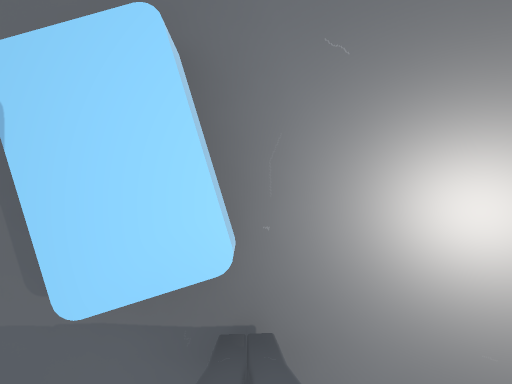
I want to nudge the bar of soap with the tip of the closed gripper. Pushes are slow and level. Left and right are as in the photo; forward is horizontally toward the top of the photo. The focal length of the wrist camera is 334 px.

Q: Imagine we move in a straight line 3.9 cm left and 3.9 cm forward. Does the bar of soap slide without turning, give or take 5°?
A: No
